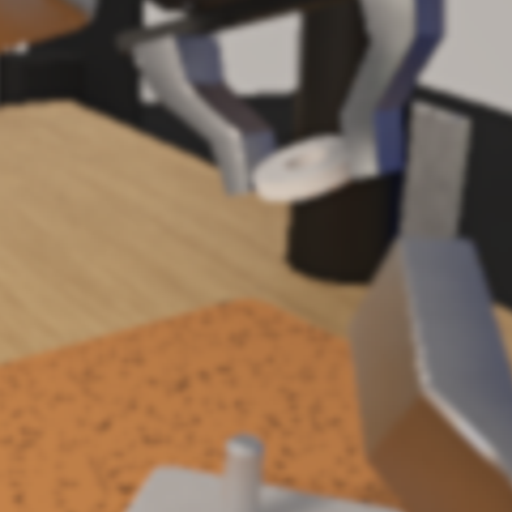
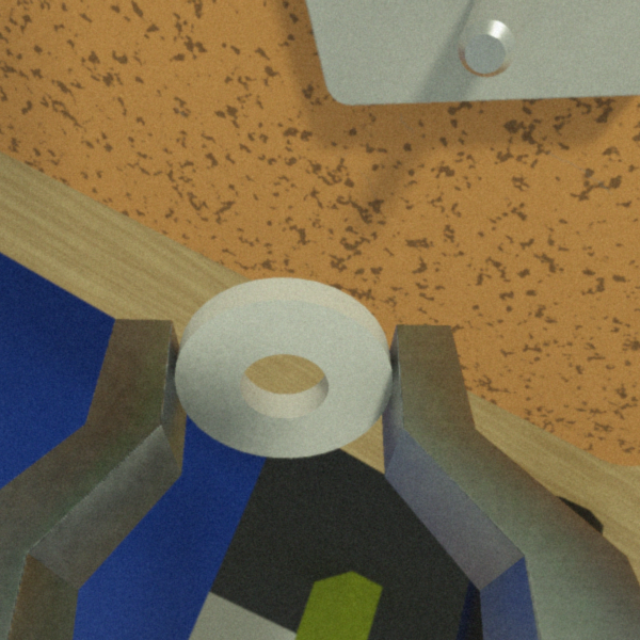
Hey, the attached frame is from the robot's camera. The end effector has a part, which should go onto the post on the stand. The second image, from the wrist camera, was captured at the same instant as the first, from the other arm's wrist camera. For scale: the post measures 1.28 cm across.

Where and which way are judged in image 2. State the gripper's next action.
Swing the part's back end 16° left and 17° farther from the camera, pivoting on its leading end. Move the part 12.6 mm right and 4.4 mm closer to the camera. Then guide it straight on.
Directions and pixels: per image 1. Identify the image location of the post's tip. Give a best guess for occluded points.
(246,440)
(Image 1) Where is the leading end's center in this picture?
(312,175)
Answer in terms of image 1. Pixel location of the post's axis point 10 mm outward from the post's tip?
(248,413)
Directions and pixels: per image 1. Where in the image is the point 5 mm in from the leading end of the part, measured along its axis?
(307,160)
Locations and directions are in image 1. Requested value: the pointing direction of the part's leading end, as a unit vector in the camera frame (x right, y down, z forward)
[0.39, 0.84, 0.38]
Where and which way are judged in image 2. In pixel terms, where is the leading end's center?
(285,363)
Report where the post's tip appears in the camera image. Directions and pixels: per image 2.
(484,54)
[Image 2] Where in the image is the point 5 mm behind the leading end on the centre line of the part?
(284,385)
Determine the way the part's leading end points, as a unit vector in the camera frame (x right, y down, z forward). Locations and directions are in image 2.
[-0.02, -0.71, 0.70]
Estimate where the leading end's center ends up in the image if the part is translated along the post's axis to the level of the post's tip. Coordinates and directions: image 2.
(425,50)
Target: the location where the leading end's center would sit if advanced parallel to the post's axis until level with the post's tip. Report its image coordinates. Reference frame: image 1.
(284,450)
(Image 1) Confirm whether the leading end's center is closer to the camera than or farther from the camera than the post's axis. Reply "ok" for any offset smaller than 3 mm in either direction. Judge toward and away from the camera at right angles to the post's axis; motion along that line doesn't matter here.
Closer
